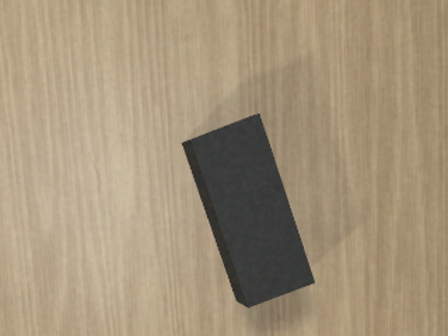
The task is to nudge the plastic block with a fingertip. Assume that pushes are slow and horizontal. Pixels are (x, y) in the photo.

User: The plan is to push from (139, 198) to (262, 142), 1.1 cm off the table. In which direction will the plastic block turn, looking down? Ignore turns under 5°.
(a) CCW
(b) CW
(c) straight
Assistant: b
